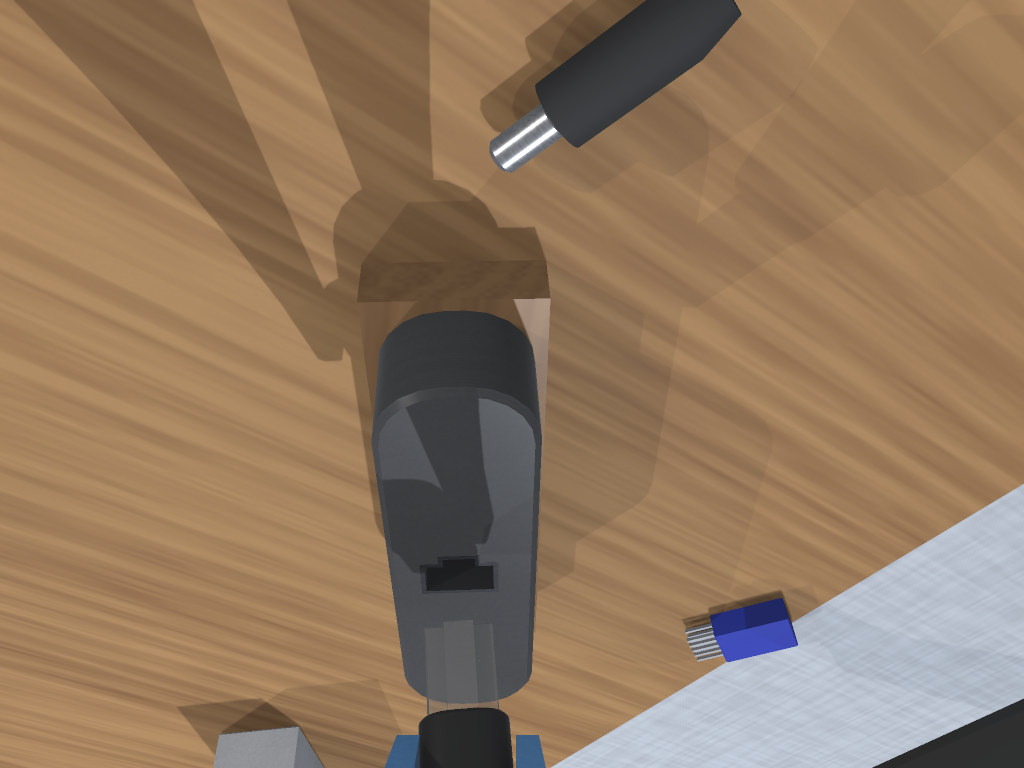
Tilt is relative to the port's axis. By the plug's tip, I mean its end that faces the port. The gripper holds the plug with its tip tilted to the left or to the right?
The tip is tilted to the left.
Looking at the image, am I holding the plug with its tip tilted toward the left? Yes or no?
Yes
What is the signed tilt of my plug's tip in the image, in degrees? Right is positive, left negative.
-2.8°
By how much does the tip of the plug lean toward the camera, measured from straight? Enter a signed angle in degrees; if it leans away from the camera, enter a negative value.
8.9°
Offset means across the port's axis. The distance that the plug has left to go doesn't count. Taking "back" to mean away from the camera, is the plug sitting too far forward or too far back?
too far back
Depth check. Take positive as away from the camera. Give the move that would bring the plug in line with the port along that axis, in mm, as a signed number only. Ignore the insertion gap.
-1.0
